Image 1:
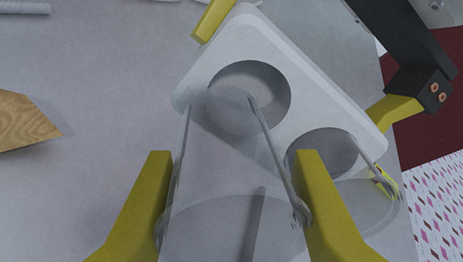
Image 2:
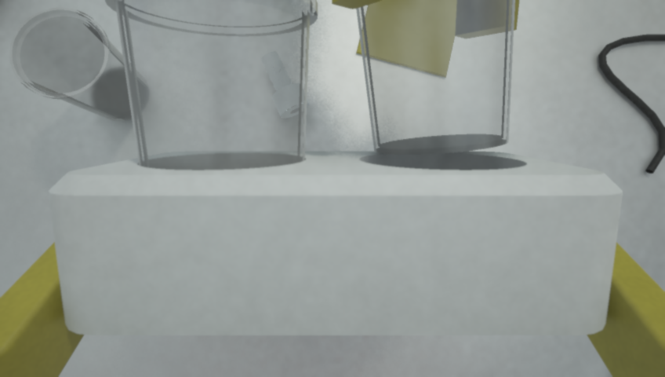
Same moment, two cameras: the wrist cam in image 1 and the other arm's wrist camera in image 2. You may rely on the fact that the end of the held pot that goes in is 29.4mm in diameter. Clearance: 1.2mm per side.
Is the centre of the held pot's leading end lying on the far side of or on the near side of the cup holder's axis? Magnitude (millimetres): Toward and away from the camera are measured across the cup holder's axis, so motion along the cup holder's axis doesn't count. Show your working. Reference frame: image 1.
Image 1: tip at (222, 119), cup holder at (248, 101)
Image 2: tip at (438, 145), cup holder at (438, 159)
Let g be the gap along the axis, d the offset away from image 1's camera, and s the offset to the right in image 1
s ≈ -9.7 mm
In image 1 it looks 5.9 mm out along the axis: 0.49 g + 0.87 d + 0.09 s = 5.9
In image 2 it looks 3.3 mm out along the axis: 0.99 g + 0.06 d - 0.09 s = 3.3
Solving: g = 2.0 mm, d = 6.6 mm
Final answer: Far side, 6.6 mm

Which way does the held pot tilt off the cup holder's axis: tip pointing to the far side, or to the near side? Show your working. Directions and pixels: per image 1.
If it were straight, the held pot would be seen about 33° from end-on
It's seen about 36° from end-on
Its rear end leans 36 - 33 = 3° to the far side, so its tip points to the near side
Final answer: Near side

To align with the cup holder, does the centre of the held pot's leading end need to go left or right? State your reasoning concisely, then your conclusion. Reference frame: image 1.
Tip at (222, 119), cup holder at (248, 101)
Gap along the axis ≈ 2.1 mm
Pushed straight in, it lands at (222, 116)
Its miss has a component of 25.7 px left
Scale that way ≈ 2.65 px/mm
Offset = 25.7 / 2.65 = 9.7 mm
Final answer: Right

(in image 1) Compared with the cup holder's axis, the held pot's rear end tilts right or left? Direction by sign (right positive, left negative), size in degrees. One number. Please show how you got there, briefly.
Tip at (222, 119)
30 mm back along its center line: (228, 180)
If it were straight, that would be at (219, 177)
The difference has a component of 9.2 px right
At about 3.51 px/mm, that's 9.2 / 3.51 = 2.6 mm
Its rear end leans asin(2.6 / 30) = 5° that way, so its tip points left
Final answer: 5
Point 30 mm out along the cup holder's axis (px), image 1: (253, 154)
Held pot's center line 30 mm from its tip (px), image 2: (432, 5)
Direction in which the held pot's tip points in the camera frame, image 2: [0.10, 0.98, 0.19]
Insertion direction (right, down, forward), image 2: [0.00, 0.99, 0.17]
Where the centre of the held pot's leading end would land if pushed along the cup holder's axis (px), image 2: (437, 154)

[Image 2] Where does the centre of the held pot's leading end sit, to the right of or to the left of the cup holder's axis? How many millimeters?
Left, 0.2 mm

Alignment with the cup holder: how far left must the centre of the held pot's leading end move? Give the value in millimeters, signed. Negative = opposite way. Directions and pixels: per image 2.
-0.2
